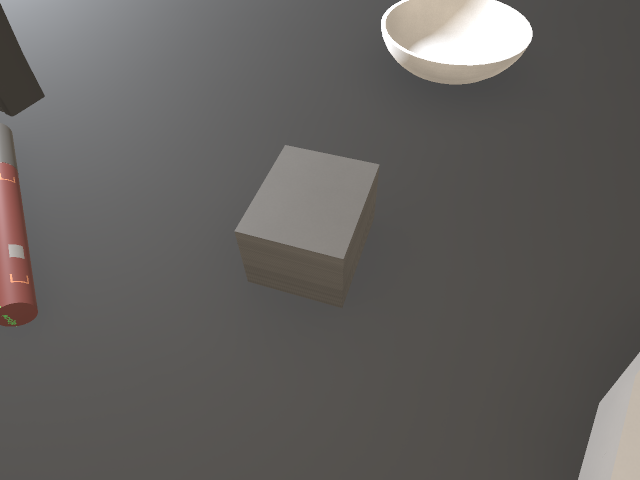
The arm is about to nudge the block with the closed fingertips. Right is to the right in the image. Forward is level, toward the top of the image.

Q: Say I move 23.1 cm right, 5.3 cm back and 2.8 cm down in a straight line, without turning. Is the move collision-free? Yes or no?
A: Yes
